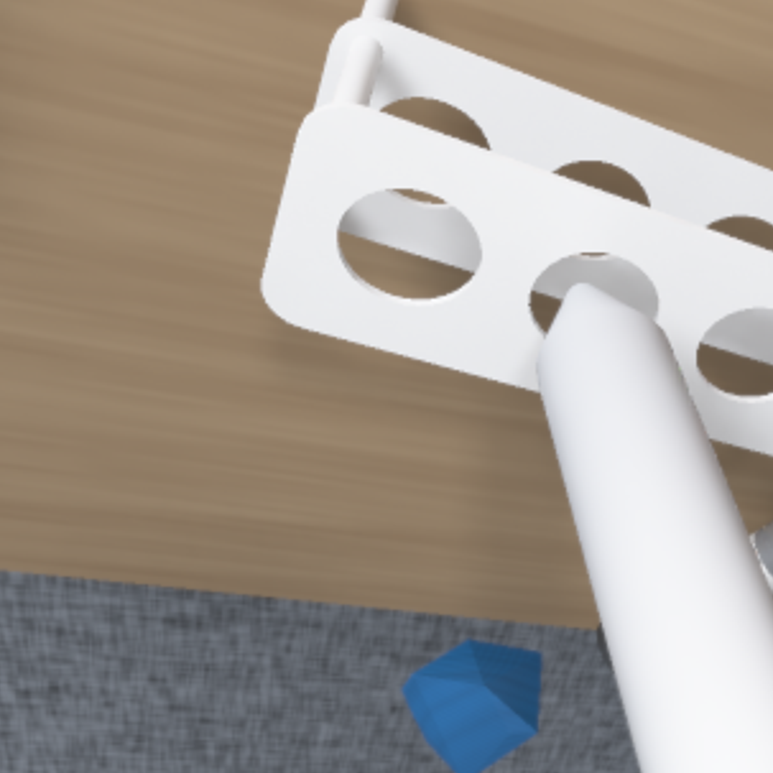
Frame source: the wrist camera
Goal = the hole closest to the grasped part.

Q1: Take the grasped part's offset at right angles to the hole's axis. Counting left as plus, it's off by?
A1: 2.0 mm

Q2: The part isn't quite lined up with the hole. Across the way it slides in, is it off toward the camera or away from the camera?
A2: toward

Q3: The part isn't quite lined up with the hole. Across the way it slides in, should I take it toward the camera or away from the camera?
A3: away

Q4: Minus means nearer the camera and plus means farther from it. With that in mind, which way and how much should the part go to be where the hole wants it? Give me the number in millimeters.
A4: +3.5 mm

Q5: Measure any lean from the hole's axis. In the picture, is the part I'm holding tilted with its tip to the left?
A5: Yes

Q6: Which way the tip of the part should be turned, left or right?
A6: It should be turned to the right.

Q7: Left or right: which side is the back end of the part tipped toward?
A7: Right
